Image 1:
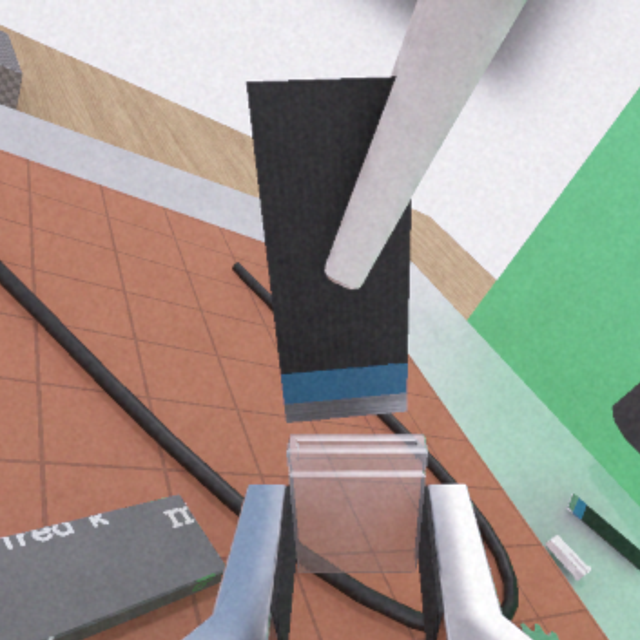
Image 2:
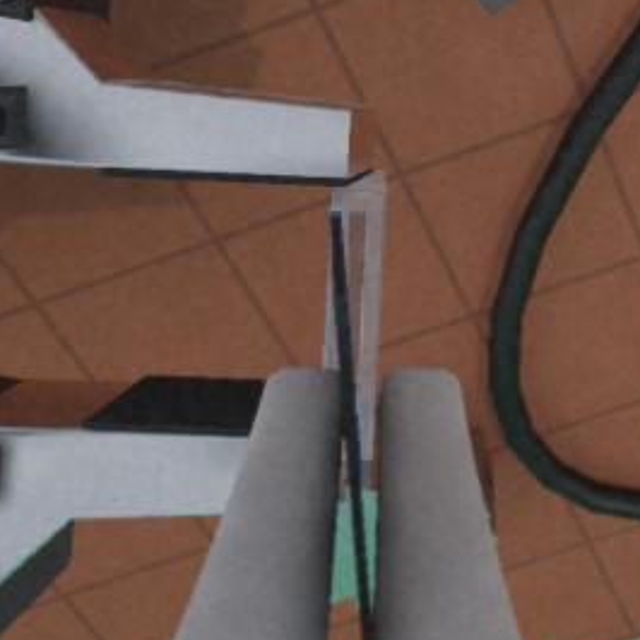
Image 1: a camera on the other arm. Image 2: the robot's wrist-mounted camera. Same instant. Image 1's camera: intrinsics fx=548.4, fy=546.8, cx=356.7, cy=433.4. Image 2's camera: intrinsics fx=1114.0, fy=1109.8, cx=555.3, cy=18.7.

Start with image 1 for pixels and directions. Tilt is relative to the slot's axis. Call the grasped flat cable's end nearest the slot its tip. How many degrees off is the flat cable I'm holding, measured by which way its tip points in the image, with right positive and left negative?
2°

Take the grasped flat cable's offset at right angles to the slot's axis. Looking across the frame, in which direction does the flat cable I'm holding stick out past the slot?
To the left.

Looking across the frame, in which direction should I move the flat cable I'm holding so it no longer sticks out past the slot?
To the right.

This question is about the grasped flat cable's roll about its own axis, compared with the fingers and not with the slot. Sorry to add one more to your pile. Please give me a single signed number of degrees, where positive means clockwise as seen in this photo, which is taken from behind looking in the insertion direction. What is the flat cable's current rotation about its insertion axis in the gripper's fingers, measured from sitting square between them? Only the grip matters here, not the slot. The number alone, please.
-8

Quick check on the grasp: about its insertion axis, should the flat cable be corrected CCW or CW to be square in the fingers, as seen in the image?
CW

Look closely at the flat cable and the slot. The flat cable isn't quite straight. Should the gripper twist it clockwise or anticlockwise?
clockwise

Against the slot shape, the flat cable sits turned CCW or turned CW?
CCW

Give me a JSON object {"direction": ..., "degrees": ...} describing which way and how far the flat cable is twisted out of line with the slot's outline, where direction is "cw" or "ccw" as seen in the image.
{"direction": "ccw", "degrees": 8}

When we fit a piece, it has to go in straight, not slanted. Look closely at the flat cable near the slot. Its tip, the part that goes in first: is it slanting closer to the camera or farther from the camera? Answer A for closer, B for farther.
A

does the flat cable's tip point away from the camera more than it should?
no

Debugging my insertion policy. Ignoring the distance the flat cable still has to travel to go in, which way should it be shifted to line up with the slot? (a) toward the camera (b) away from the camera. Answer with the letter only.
b
